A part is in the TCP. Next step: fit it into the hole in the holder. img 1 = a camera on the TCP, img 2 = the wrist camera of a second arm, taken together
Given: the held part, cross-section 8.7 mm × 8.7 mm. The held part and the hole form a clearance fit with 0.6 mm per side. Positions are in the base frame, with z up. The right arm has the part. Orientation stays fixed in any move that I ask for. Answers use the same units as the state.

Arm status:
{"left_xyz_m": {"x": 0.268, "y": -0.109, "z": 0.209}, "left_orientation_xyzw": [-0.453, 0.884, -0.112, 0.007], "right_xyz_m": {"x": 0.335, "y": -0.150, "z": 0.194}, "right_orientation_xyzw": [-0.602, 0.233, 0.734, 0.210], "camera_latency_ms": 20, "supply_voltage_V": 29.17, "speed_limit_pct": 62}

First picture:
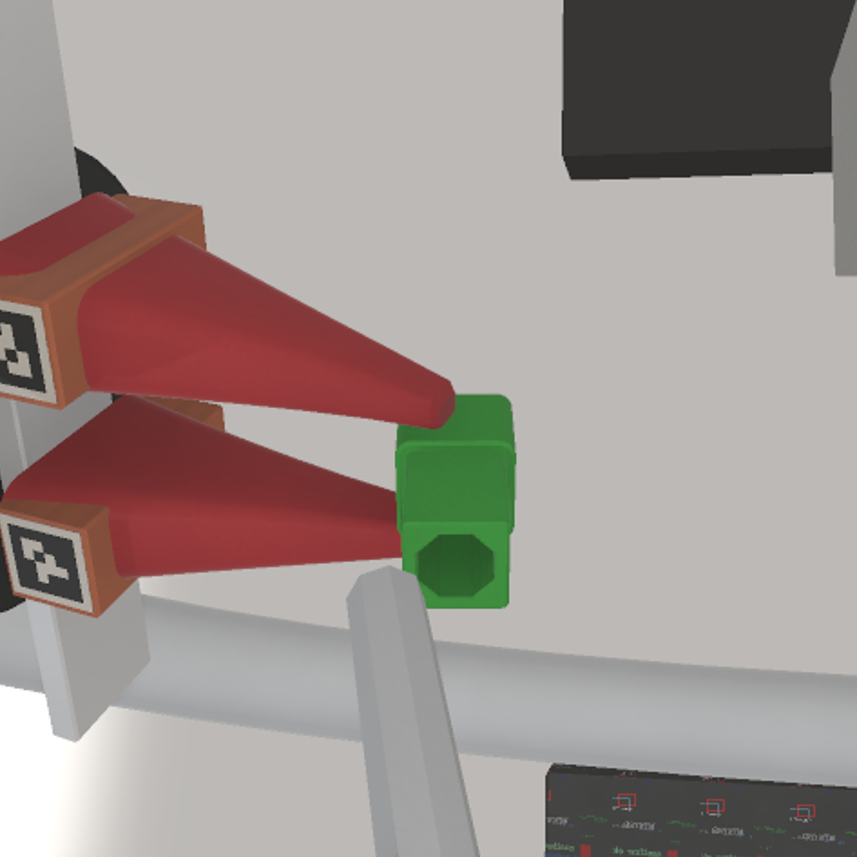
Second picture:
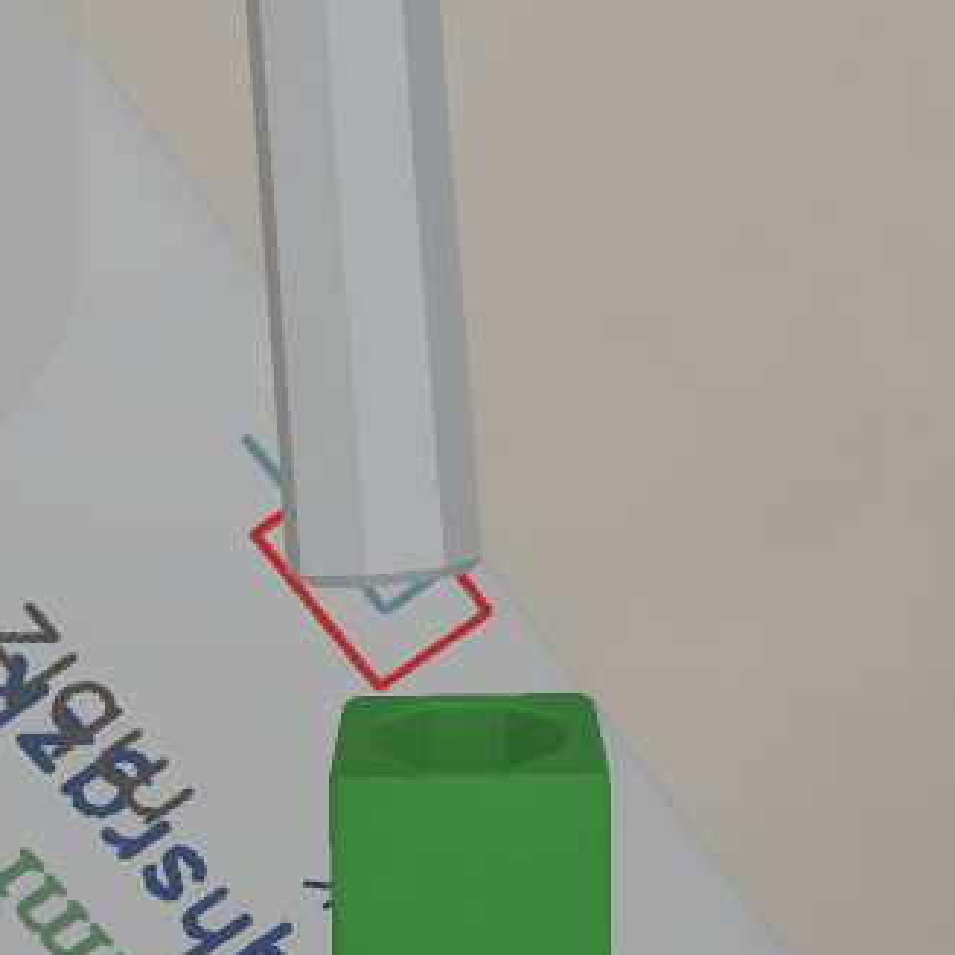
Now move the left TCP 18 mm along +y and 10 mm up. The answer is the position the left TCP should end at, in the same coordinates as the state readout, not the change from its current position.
{"x": 0.268, "y": -0.091, "z": 0.219}
